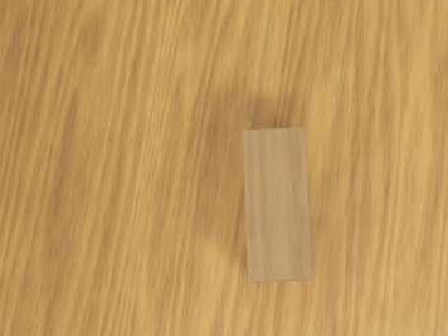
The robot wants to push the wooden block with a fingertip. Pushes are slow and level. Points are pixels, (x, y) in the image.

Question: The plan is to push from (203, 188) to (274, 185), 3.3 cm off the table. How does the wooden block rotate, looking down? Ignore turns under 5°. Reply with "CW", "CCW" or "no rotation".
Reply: CW
